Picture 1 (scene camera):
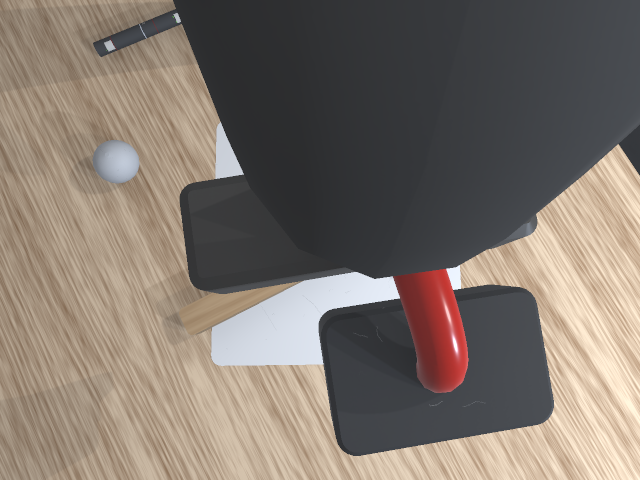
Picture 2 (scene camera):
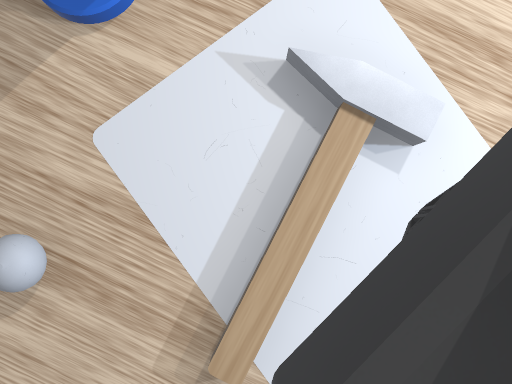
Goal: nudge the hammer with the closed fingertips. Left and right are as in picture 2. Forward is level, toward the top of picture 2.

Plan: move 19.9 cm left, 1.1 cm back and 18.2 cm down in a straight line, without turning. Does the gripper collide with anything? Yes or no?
No
